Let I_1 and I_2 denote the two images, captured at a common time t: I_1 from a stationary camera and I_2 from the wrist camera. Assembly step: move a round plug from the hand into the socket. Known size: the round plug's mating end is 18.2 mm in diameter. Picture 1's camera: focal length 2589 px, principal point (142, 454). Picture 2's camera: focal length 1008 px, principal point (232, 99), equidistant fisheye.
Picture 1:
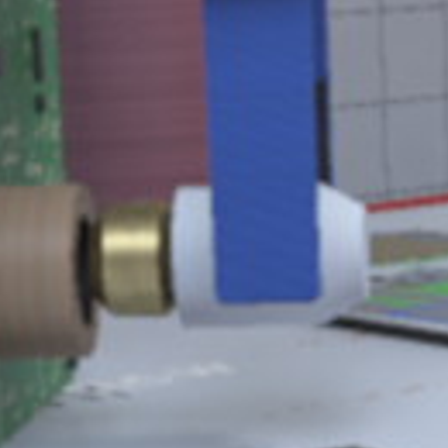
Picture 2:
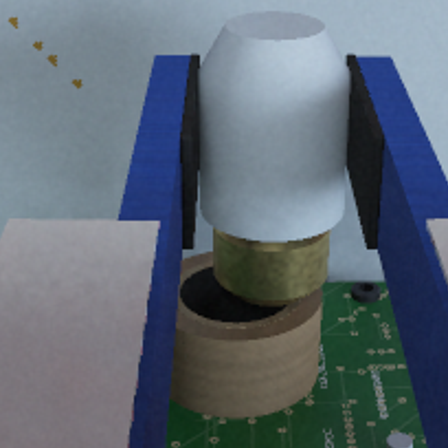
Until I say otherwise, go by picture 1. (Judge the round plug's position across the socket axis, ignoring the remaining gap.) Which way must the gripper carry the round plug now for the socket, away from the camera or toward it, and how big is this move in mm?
Away from the camera, 5.7 mm.
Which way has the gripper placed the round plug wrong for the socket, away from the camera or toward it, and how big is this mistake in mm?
Toward the camera, 5.7 mm.
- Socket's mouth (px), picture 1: (86, 271)
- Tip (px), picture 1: (96, 261)
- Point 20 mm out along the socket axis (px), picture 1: (208, 267)
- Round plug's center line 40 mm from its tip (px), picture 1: (347, 252)
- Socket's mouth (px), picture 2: (236, 292)
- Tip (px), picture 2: (270, 284)
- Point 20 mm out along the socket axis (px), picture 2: (236, 181)
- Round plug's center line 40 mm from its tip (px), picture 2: (274, 44)
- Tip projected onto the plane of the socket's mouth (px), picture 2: (270, 299)
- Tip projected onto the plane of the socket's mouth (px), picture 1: (79, 261)
